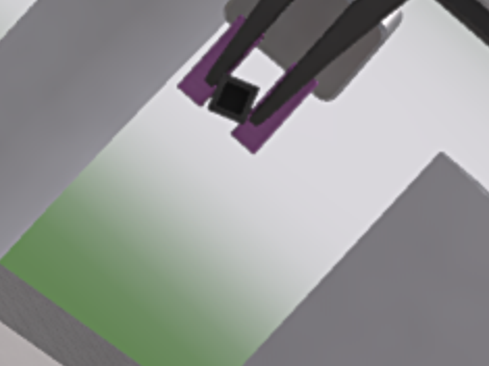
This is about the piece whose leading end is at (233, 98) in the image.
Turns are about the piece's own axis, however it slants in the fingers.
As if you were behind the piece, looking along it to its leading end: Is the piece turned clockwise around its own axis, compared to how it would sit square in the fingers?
Yes

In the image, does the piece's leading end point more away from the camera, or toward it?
Toward

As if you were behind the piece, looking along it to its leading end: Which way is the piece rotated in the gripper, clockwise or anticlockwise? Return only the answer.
Clockwise
